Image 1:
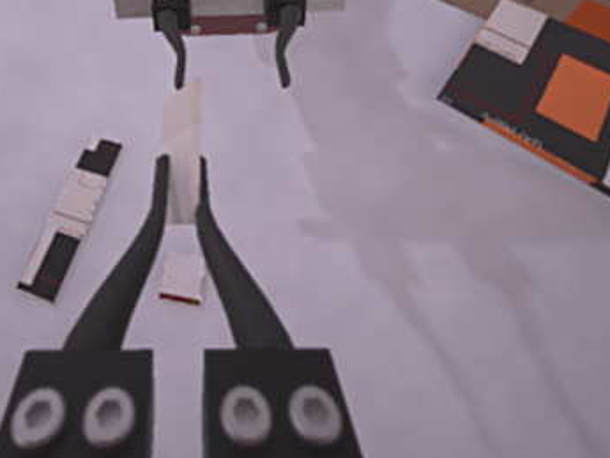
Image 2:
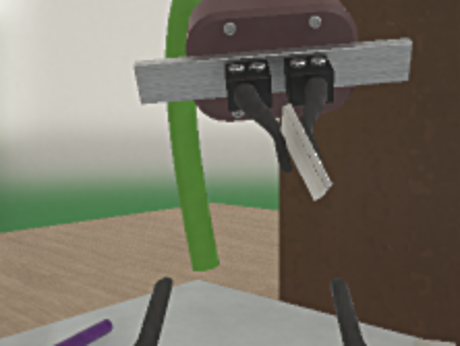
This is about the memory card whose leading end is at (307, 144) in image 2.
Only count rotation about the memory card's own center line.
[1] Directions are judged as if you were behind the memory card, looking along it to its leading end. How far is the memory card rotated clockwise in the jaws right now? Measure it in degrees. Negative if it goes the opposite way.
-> 20
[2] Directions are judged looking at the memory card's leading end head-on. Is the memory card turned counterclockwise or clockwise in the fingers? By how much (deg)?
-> 20° counterclockwise
